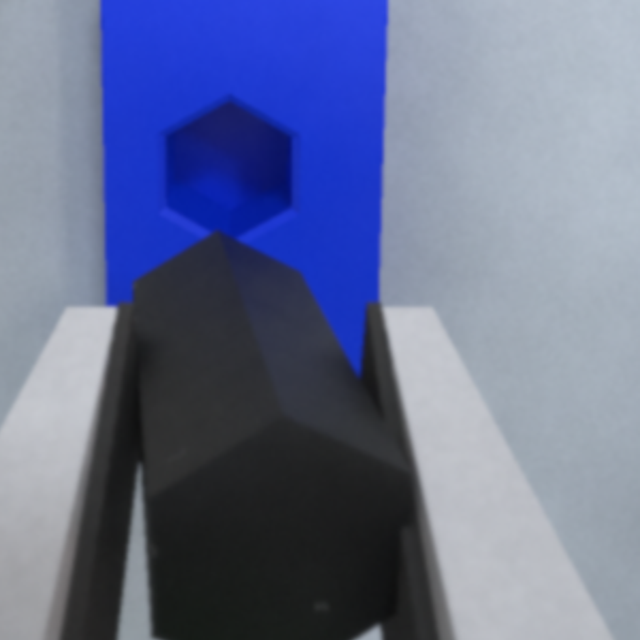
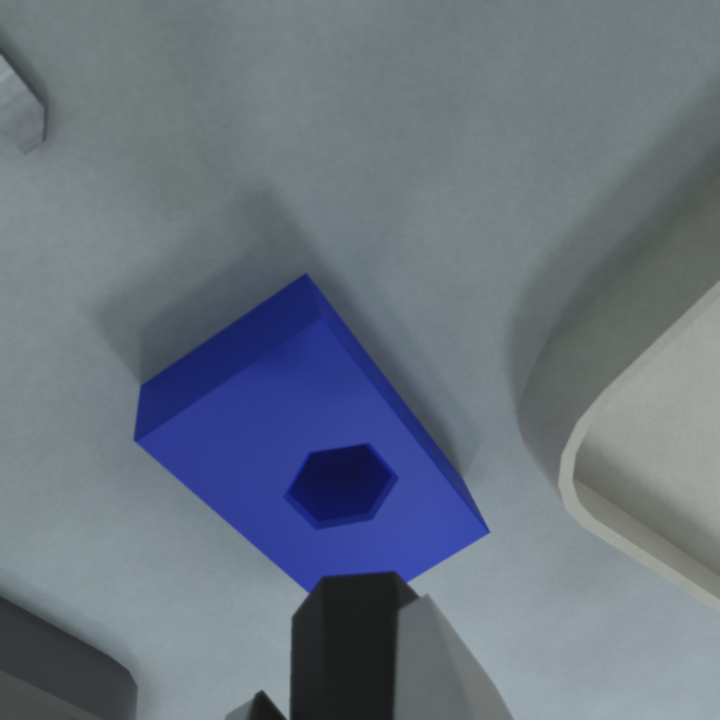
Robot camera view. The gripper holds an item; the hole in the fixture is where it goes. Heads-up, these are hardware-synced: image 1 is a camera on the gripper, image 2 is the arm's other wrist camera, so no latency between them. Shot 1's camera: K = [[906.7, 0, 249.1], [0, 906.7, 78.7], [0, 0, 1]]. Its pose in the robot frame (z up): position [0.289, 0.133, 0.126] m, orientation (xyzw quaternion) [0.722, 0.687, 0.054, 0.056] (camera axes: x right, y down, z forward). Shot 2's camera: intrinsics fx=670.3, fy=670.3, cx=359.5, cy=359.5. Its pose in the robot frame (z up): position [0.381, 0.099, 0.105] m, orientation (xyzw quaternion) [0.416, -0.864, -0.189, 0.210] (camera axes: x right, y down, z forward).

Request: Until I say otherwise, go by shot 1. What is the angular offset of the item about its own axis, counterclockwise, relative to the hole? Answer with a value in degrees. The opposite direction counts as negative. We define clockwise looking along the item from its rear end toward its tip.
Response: 0
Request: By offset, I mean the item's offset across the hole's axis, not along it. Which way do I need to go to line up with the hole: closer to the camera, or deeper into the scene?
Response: Closer to the camera.
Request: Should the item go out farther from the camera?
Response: No
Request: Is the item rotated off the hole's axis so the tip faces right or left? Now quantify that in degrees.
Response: 9° left
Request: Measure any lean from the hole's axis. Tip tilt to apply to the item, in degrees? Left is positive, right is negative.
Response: -9°
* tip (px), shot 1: (217, 322)
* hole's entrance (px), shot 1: (228, 174)
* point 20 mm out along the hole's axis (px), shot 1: (223, 230)
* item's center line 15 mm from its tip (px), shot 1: (244, 416)
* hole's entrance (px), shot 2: (341, 487)
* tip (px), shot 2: (360, 611)
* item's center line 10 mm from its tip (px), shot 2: (366, 694)
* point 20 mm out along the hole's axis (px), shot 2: (369, 587)
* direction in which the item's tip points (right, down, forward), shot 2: [-0.06, -0.57, 0.82]
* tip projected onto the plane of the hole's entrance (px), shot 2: (323, 465)
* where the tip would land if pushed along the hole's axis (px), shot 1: (226, 221)
